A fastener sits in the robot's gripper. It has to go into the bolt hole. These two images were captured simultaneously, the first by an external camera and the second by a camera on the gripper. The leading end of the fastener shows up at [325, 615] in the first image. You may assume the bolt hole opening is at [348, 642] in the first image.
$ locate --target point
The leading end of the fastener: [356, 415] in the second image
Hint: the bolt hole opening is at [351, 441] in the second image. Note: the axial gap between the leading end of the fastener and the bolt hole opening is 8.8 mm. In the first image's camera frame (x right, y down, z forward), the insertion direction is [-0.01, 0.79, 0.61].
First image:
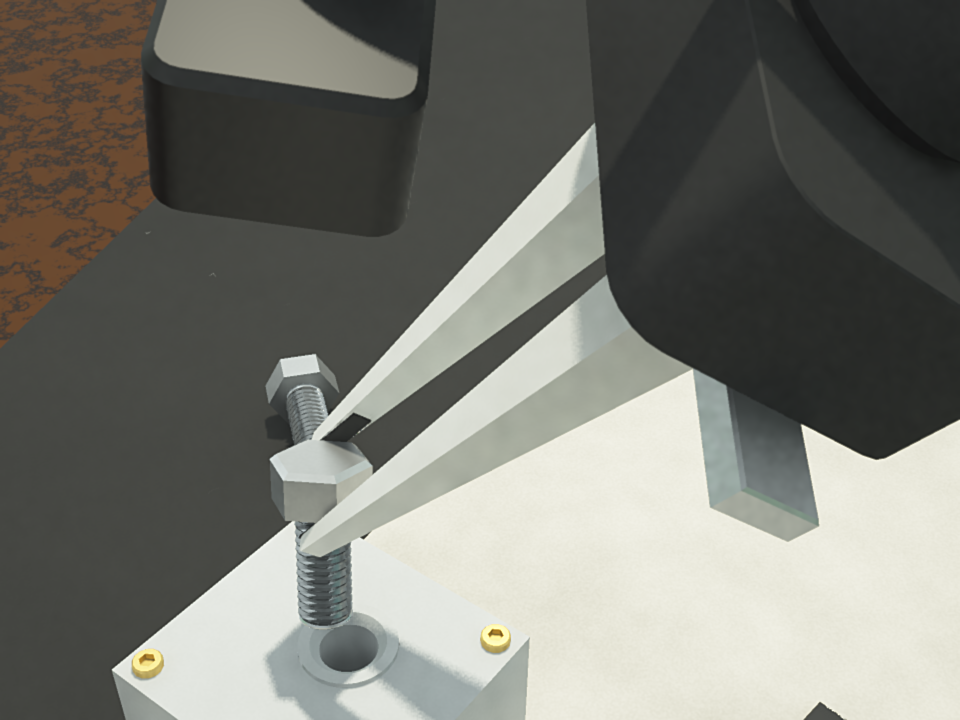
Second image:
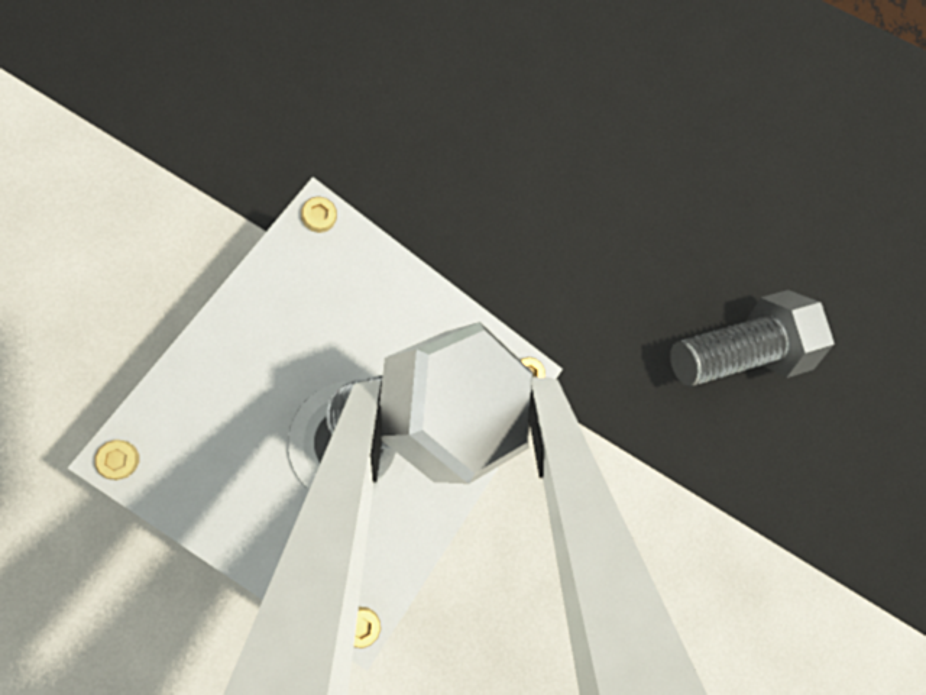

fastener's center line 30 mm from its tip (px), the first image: [321, 491]
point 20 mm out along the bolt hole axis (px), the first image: [342, 580]
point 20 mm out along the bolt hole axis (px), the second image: [366, 438]
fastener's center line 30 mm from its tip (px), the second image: [448, 404]
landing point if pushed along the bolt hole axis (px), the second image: [350, 417]
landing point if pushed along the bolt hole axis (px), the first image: [328, 642]
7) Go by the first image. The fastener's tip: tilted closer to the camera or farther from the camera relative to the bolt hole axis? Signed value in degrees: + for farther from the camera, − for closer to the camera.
-17
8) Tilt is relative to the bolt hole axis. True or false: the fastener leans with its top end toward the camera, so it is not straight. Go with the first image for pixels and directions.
False
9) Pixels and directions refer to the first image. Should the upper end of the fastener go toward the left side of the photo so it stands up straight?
Yes
